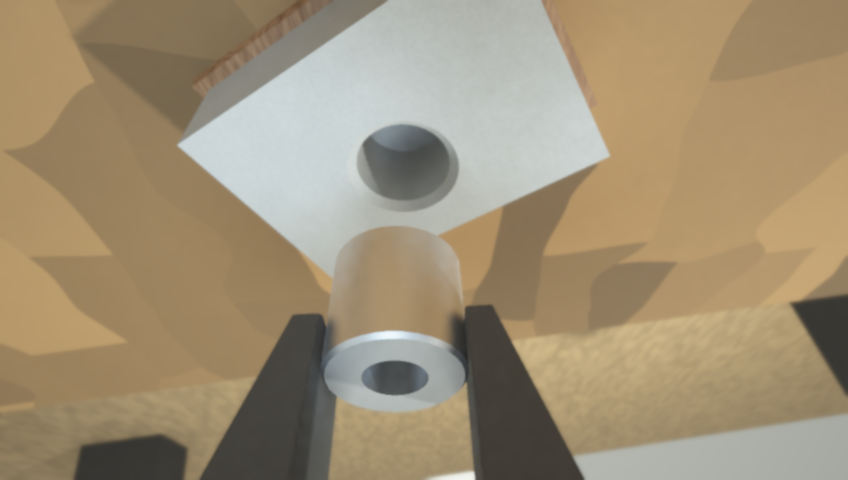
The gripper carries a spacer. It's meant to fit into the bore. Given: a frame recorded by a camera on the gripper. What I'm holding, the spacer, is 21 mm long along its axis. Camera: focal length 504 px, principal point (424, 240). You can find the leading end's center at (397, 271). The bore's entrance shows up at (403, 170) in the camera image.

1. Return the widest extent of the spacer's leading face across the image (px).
124

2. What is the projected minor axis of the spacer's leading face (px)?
83

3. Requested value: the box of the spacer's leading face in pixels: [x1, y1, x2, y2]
[335, 225, 458, 309]

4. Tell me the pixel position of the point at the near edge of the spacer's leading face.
(398, 225)

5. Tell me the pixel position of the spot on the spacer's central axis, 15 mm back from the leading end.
(395, 344)

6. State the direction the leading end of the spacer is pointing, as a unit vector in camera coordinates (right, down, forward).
[-0.02, -0.70, 0.71]

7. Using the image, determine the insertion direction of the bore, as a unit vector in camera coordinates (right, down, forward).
[-0.02, -0.70, 0.71]

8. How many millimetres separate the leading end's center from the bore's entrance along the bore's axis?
35.7 mm

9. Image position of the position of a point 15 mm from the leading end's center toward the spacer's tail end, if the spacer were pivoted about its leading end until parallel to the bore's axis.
(395, 344)

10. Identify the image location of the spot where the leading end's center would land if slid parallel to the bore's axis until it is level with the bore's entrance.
(400, 152)

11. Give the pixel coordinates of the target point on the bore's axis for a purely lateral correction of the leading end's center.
(401, 289)

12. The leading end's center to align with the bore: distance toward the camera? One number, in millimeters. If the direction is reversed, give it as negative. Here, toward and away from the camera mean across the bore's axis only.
-4.9

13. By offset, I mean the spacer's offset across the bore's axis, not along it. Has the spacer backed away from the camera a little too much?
No

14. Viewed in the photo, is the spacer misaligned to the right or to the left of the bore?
Left

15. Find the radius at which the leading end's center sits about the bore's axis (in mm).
4.9
